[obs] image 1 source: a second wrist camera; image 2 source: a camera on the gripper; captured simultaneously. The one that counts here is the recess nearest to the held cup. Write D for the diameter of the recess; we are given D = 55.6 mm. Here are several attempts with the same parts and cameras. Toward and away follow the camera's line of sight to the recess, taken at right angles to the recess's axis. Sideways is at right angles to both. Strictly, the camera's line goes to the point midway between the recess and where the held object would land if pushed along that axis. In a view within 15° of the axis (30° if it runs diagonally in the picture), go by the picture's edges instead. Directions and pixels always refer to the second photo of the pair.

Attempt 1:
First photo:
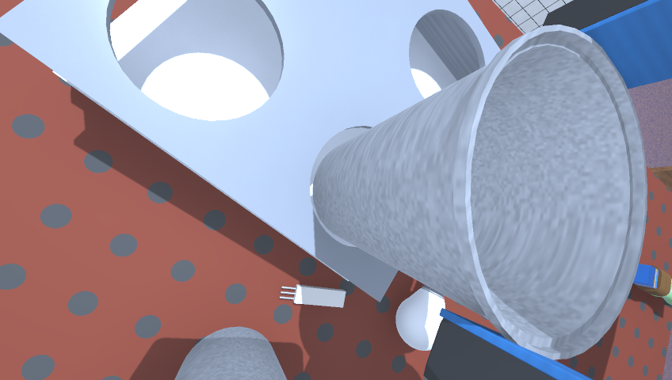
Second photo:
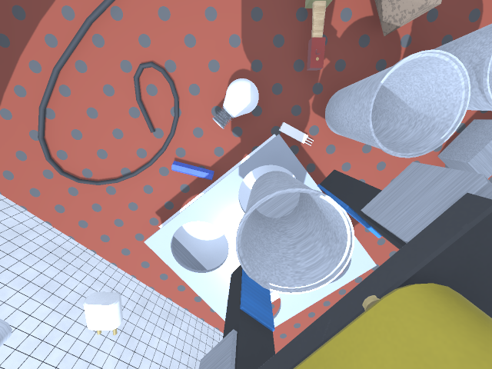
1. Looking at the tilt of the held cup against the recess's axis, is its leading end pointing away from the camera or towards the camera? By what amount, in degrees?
0 deg
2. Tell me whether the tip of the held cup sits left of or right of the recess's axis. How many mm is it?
4.9 mm right
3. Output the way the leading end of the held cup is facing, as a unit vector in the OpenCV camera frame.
[0.02, -0.24, 0.97]
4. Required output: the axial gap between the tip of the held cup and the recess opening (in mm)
0.3

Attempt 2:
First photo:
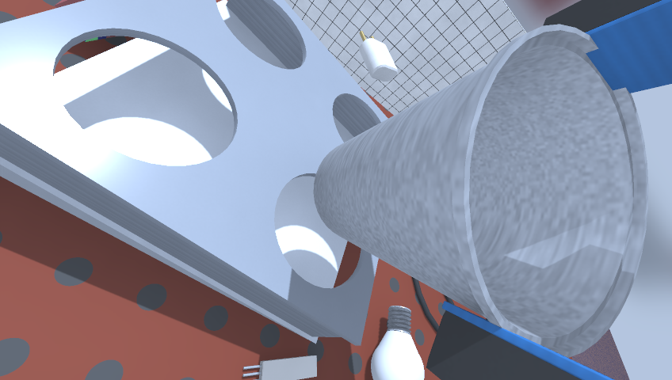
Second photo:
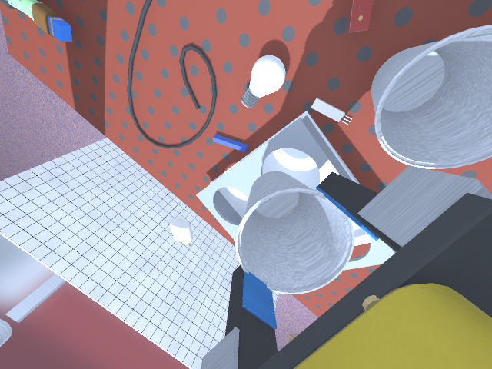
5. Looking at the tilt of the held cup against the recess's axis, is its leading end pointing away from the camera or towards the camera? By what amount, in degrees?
25 deg away
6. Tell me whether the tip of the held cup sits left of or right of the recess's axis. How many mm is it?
2.5 mm left
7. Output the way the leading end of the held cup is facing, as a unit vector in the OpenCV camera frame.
[0.01, -0.24, 0.97]
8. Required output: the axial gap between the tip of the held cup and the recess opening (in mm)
21.9

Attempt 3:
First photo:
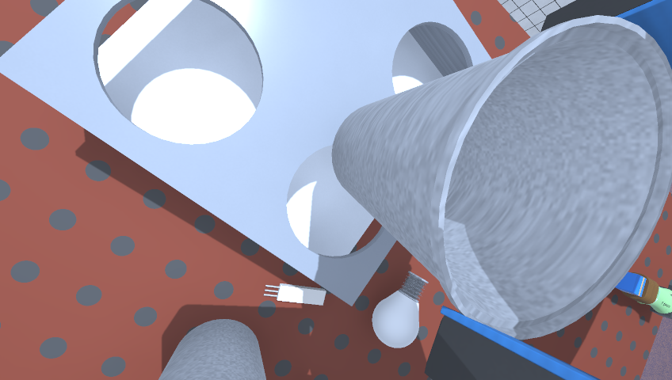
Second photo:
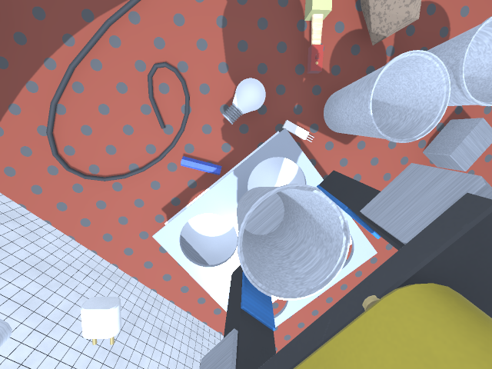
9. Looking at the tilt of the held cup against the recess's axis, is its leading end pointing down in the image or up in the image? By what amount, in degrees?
7 deg down
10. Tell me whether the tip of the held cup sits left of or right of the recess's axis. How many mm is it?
16.2 mm left
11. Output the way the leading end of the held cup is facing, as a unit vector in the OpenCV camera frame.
[-0.15, -0.05, 0.99]
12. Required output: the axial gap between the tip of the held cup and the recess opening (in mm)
11.4

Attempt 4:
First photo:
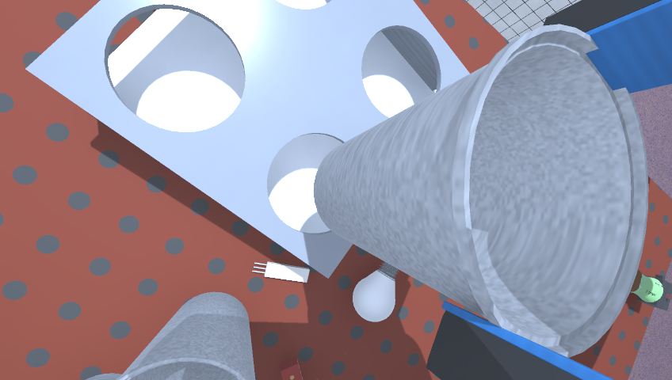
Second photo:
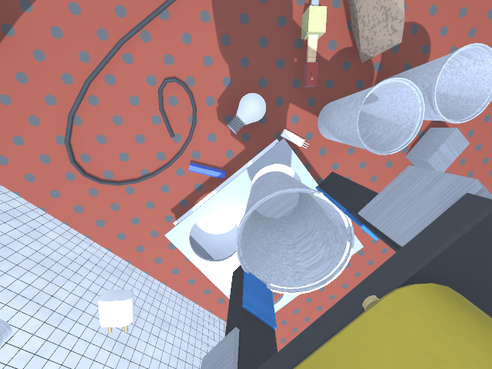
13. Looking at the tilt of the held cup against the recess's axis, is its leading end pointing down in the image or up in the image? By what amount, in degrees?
2 deg up
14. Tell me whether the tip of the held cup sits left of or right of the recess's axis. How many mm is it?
8.8 mm left
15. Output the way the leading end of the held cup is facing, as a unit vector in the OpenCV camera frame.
[0.01, -0.24, 0.97]
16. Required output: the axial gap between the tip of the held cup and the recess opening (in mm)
32.4

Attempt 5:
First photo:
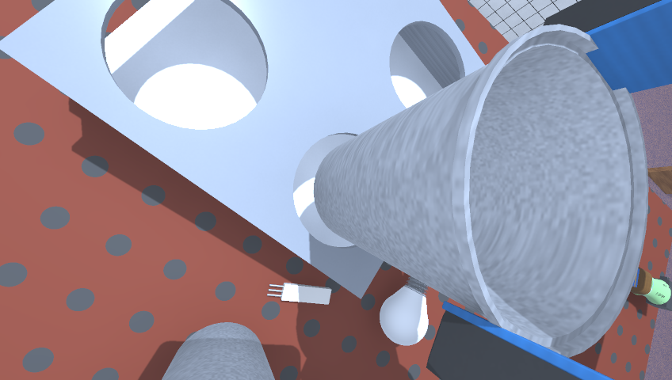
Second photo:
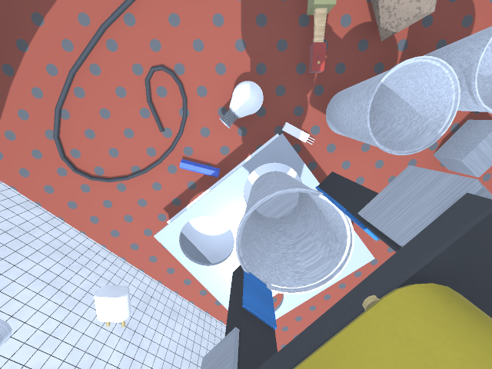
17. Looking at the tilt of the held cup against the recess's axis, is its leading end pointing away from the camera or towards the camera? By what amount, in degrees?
0 deg
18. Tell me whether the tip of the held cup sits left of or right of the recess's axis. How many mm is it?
0.0 mm
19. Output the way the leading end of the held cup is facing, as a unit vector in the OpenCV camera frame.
[0.01, -0.24, 0.97]
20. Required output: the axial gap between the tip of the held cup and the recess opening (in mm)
10.4
